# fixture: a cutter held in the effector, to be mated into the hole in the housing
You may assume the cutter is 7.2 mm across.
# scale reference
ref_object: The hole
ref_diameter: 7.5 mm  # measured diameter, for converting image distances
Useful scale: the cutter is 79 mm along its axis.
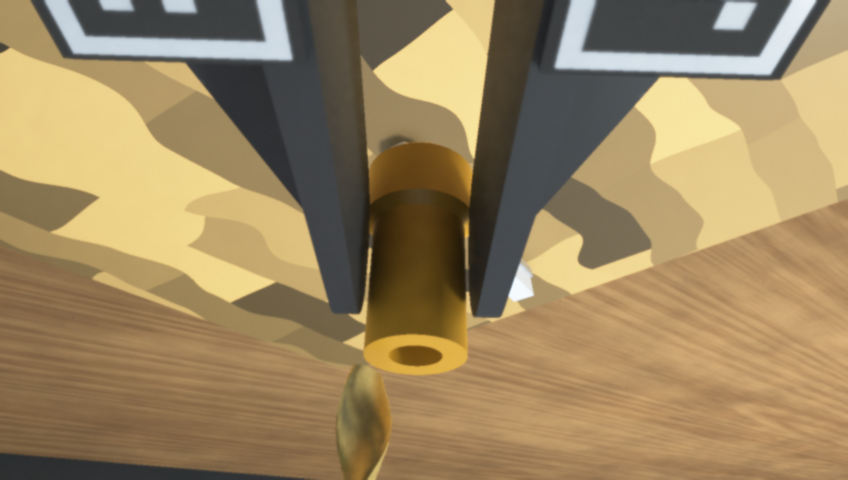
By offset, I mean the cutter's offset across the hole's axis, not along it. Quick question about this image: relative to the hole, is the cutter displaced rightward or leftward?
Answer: It's displaced leftward.
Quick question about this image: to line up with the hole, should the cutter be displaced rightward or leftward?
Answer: It should be displaced rightward.
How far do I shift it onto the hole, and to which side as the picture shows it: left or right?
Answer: 6.4 mm to the right
